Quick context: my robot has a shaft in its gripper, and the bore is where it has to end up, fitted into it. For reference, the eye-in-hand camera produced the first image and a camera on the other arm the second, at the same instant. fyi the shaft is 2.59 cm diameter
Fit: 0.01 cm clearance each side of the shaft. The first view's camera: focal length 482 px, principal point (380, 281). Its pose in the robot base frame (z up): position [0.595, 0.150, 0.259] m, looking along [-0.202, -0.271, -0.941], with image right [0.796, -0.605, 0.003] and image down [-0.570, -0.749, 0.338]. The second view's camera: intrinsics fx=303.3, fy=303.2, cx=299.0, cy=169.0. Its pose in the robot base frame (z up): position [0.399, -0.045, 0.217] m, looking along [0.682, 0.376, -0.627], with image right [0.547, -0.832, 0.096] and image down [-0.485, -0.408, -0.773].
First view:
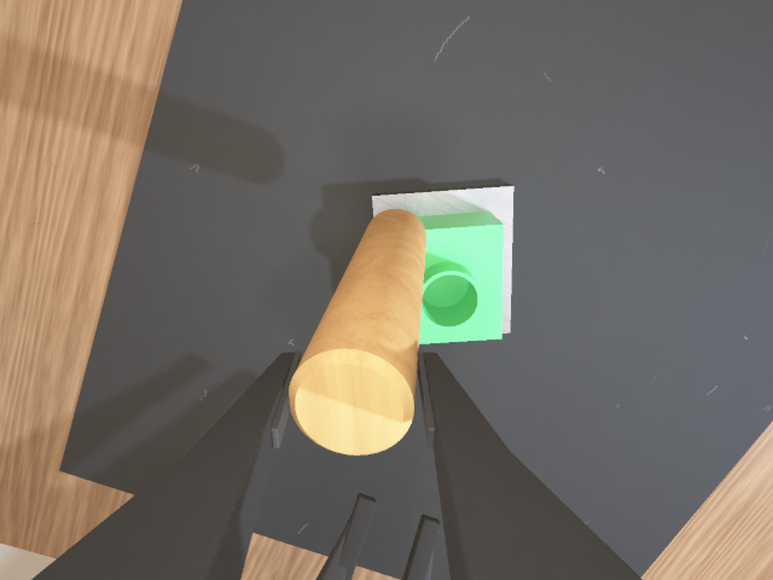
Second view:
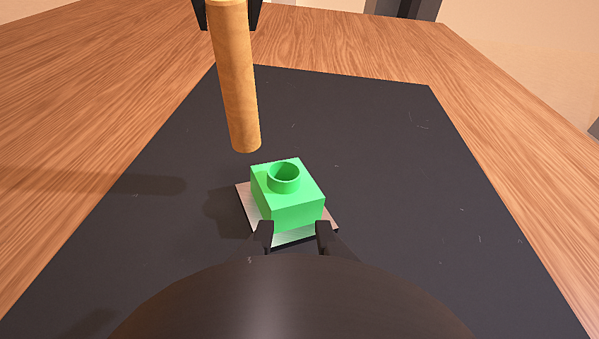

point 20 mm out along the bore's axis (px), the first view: (456, 318)
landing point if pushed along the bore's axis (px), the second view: (247, 152)
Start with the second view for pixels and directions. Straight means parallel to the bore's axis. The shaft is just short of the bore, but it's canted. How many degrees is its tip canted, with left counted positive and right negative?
-6°
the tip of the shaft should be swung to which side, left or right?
left
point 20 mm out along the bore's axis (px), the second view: (286, 152)
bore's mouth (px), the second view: (284, 170)
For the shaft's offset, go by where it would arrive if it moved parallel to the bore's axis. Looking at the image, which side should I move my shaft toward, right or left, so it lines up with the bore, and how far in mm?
Right, 33.4 mm
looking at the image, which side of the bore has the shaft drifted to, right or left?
left
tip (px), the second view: (246, 145)
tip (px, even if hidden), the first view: (396, 237)
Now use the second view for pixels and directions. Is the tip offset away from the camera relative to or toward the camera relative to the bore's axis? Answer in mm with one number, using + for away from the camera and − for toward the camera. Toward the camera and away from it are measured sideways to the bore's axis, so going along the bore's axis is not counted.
+24.5
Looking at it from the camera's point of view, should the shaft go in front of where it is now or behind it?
front
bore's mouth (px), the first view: (449, 301)
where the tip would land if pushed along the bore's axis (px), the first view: (395, 232)
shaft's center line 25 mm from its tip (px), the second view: (243, 122)
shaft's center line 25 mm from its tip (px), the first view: (391, 256)
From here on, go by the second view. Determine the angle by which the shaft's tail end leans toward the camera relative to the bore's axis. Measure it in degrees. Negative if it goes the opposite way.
+4
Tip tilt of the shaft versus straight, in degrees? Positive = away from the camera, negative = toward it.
+4°
